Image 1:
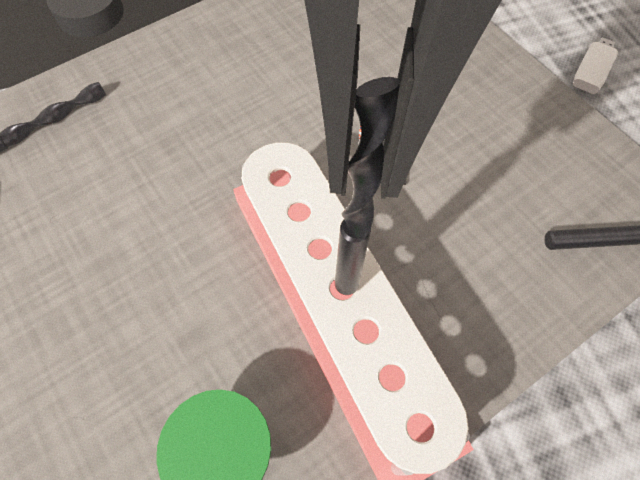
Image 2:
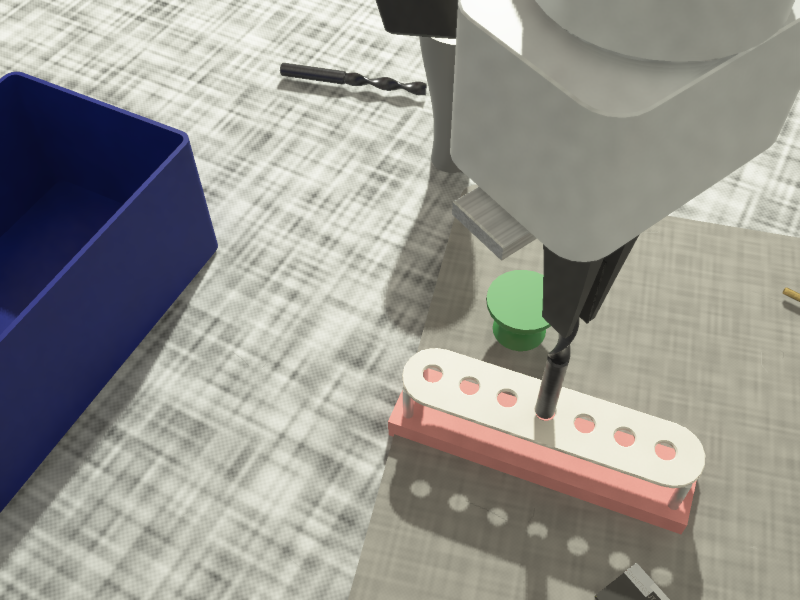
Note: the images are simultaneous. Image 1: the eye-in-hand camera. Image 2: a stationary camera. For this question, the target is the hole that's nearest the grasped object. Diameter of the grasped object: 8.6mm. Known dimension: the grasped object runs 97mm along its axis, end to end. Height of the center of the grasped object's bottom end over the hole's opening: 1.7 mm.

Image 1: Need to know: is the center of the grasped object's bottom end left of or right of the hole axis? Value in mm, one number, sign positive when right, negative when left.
1.2

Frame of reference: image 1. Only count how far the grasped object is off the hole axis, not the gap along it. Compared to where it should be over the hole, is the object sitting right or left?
right

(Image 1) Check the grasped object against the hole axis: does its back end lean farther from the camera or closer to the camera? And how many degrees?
1° farther

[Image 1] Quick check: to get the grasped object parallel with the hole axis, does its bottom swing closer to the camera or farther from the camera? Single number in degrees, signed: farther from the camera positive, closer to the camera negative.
1

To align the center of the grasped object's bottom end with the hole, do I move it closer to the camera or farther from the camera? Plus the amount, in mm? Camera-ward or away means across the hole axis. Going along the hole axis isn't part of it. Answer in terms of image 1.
0.6 mm closer
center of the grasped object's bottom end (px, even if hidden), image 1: [346, 284]
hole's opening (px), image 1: [342, 287]
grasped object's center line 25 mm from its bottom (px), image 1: [351, 255]
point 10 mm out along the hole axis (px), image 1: [343, 277]
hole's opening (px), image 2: [545, 410]
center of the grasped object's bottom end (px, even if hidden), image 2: [544, 411]
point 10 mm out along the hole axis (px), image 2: [548, 399]
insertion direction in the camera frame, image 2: [0.01, 0.60, 0.80]
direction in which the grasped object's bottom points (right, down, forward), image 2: [0.01, 0.59, 0.81]
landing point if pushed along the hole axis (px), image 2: [544, 413]
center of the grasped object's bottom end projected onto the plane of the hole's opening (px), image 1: [346, 286]

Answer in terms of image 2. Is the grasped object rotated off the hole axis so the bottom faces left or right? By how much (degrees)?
0°
